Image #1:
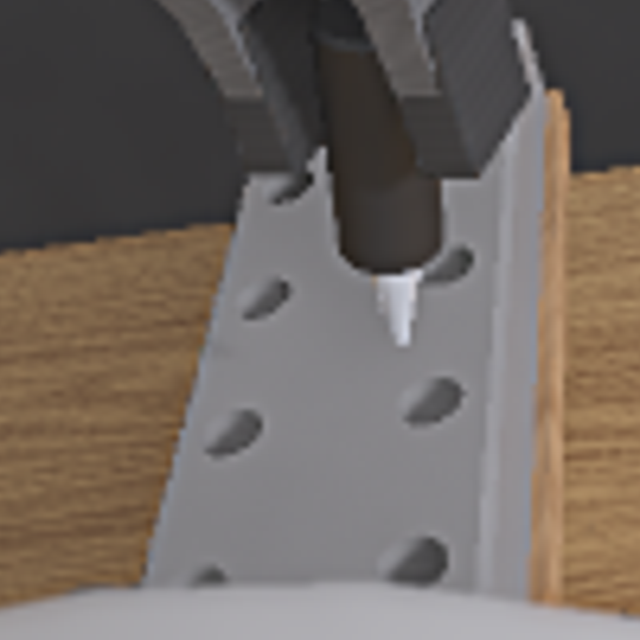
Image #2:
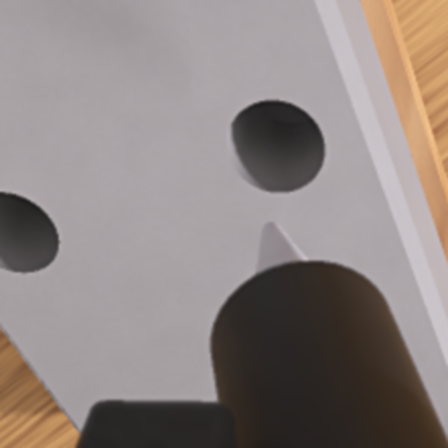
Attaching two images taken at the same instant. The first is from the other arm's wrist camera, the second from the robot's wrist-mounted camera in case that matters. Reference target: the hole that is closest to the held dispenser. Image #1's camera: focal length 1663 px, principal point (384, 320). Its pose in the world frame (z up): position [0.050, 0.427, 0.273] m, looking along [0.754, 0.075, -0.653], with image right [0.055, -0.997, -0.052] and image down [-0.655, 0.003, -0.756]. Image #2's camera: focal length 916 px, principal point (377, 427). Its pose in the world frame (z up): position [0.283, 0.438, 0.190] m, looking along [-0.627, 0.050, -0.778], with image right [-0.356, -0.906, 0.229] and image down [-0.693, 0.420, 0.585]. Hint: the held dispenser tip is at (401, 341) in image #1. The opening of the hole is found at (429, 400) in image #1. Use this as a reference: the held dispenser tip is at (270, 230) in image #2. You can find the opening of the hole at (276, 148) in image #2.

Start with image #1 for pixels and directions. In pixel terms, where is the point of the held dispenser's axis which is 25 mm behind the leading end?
(389, 217)
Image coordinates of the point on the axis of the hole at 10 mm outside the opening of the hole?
(411, 355)
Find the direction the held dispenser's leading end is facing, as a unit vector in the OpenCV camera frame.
[0.08, 0.73, 0.68]
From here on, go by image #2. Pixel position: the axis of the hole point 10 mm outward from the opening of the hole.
(267, 189)
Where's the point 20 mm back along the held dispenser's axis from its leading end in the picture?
(302, 337)
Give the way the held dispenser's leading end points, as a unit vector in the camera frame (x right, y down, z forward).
[-0.22, -0.62, 0.75]
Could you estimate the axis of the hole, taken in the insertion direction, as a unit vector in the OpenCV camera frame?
[0.01, -0.67, 0.75]
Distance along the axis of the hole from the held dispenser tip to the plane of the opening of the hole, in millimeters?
14.9 mm
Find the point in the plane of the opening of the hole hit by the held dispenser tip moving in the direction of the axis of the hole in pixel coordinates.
(283, 164)
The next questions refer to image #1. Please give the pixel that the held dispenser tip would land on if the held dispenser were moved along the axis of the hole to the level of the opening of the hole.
(428, 409)
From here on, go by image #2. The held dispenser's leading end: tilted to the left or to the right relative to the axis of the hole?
Left
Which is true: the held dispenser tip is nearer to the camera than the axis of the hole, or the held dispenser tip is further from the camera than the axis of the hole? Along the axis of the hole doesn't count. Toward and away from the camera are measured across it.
Further
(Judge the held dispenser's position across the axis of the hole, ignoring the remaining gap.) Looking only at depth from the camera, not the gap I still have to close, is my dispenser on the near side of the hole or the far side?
It's on the far side.
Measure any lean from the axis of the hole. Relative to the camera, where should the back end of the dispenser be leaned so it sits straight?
Away from the camera
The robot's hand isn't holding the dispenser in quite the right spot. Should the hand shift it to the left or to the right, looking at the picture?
It should shift it to the left.
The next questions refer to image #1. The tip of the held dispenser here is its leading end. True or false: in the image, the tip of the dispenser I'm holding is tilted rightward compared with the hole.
False
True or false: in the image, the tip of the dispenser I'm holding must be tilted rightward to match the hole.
True
